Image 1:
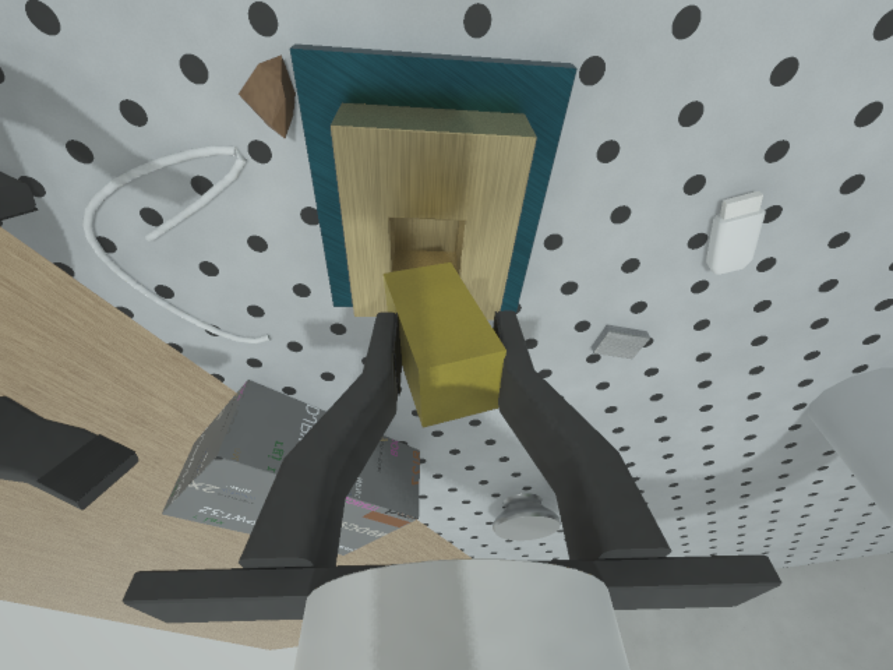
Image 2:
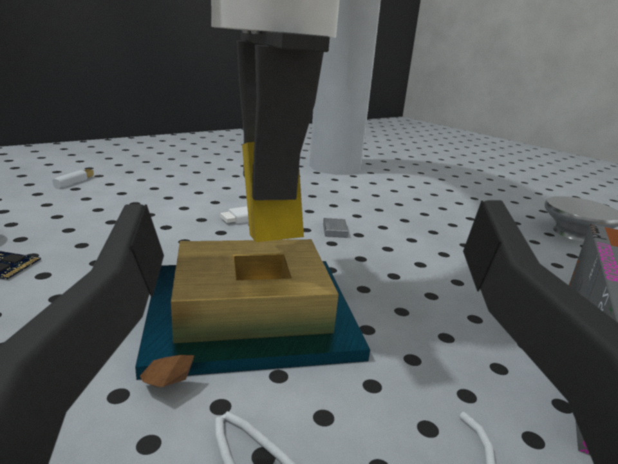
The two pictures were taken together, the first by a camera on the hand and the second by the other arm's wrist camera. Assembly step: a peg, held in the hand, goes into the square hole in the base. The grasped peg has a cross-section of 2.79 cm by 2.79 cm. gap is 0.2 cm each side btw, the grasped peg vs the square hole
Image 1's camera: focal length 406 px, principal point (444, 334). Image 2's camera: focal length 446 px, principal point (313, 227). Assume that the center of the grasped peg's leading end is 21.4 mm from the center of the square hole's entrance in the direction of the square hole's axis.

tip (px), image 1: (419, 296)
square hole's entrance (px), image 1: (426, 252)
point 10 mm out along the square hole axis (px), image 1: (426, 265)
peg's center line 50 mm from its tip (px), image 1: (457, 379)
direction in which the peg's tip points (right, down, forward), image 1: [-0.30, -0.62, 0.73]
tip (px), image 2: (275, 236)
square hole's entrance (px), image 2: (261, 266)
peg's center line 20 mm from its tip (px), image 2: (273, 203)
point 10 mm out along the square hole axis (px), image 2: (261, 251)
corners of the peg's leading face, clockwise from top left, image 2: (249, 235), (293, 230), (304, 237), (255, 242)
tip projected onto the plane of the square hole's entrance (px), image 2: (274, 267)
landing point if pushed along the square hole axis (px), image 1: (419, 266)
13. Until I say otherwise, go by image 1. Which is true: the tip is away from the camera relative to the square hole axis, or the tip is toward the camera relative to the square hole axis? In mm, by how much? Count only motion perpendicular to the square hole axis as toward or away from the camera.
away, 7.8 mm
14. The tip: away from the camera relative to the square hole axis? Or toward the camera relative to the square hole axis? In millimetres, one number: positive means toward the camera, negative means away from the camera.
-7.8
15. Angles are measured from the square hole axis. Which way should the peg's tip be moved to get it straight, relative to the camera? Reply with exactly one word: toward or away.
toward
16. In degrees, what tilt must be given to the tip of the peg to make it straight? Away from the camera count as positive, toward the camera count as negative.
-5°
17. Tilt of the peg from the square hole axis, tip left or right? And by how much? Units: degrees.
left, 16°
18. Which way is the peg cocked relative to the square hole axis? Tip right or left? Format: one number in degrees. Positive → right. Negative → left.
-16
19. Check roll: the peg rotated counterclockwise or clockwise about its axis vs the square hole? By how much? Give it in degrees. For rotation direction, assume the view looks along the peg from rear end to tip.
counterclockwise, 3°
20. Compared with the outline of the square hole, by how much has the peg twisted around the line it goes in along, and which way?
Anticlockwise, 3°.
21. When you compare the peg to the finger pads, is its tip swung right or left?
left
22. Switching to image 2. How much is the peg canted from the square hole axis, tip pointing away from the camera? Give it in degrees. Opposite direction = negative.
-15
